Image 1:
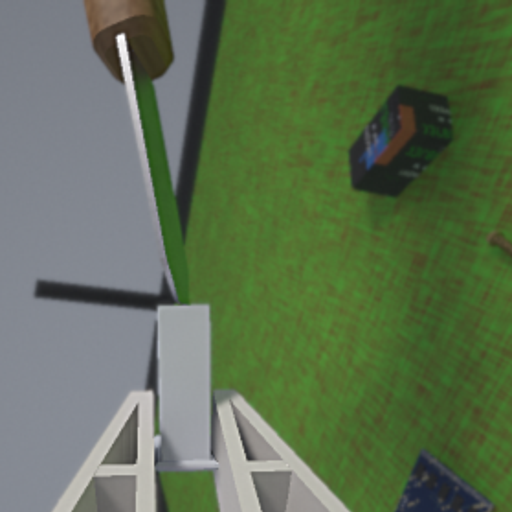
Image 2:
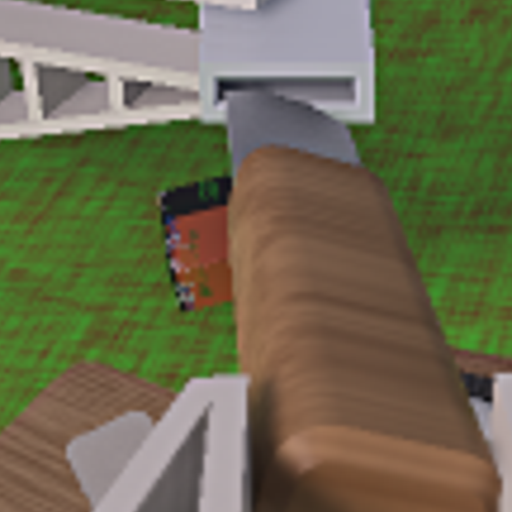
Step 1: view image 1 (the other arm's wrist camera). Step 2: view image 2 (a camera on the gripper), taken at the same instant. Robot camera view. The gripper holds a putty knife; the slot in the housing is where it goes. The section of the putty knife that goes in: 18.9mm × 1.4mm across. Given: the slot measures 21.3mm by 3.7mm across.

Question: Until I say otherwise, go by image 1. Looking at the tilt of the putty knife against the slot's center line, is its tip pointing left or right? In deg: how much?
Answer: Right, 10°

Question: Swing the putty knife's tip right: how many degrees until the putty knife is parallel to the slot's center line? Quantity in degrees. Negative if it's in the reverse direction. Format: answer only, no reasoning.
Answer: -10

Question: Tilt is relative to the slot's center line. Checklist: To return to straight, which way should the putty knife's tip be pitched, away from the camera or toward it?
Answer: The tip should be pitched 3° away from the camera.

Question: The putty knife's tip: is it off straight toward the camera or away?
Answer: Toward, by 3°.

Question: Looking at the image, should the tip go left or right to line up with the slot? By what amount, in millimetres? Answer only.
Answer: Left, 0.5 mm

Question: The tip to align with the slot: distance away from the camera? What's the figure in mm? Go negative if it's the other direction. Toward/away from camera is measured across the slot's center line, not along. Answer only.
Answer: +0.6

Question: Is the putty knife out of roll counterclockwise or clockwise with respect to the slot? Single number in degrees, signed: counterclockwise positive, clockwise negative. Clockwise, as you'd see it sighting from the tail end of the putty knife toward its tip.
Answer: -17
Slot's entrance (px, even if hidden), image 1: [180, 309]
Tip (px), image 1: [182, 304]
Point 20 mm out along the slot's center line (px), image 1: [178, 208]
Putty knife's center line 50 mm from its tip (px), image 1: [134, 48]
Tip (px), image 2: [283, 98]
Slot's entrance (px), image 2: [287, 92]
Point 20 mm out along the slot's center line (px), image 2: [287, 154]
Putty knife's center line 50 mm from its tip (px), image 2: [309, 211]
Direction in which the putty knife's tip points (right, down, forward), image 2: [-0.10, -0.53, 0.84]
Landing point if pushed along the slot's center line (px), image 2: [283, 95]
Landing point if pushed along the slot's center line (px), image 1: [182, 309]
